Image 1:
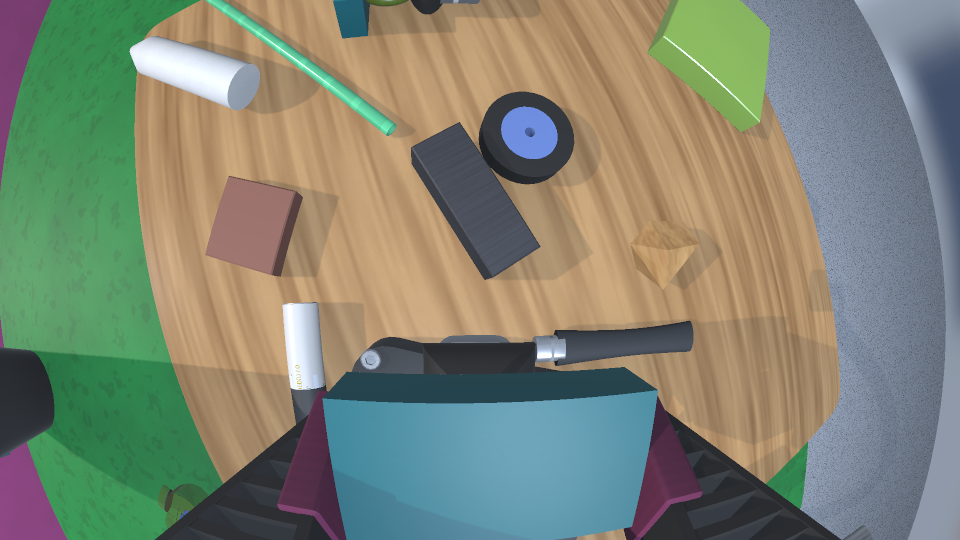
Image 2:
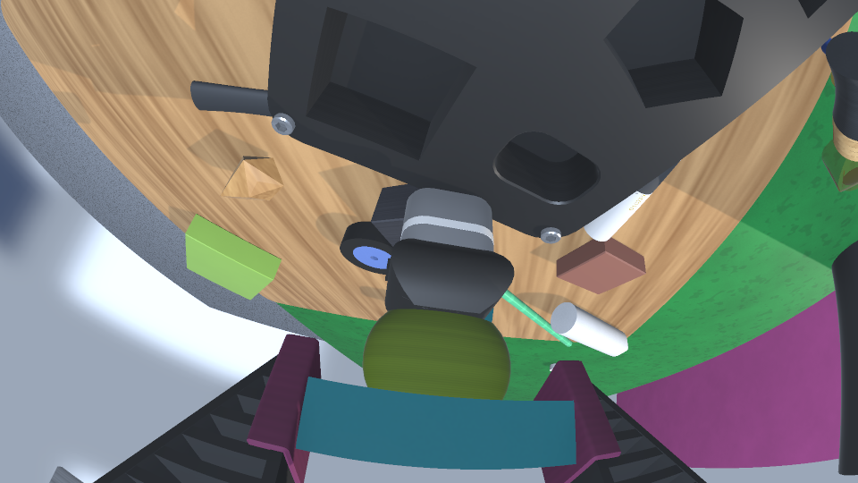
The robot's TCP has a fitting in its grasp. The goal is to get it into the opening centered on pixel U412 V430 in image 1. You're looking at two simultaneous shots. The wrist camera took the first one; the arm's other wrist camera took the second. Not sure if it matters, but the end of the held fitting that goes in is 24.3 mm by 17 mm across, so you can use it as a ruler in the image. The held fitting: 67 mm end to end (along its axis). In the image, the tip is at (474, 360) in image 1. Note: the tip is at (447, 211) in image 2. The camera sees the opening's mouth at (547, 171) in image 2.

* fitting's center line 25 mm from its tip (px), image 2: (443, 287)
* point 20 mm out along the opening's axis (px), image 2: (549, 240)
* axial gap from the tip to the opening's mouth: 0.22 cm
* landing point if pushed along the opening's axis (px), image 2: (449, 205)
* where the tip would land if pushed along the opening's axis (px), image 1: (473, 359)

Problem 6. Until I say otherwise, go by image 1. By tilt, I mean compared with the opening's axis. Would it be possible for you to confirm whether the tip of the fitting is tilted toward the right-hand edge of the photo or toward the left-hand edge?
It is tilted toward the right-hand edge.

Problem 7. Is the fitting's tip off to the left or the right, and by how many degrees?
The right, 7°

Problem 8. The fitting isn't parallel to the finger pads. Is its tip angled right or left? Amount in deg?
1° left

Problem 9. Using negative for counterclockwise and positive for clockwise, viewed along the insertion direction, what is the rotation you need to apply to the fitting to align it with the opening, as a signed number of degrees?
+14°

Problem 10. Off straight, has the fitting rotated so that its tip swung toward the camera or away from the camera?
Toward the camera

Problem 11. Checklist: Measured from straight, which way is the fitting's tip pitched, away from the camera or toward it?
The tip is pitched 6° toward the camera.

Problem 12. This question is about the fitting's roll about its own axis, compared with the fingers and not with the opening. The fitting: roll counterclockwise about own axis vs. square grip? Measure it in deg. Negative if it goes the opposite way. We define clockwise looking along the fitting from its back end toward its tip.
0

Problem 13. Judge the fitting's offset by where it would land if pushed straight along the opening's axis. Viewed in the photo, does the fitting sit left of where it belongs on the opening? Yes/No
No

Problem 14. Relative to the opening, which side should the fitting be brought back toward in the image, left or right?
Left

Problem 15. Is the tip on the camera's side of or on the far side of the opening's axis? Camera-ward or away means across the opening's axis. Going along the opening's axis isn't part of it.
camera's side

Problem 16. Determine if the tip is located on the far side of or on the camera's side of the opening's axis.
camera's side
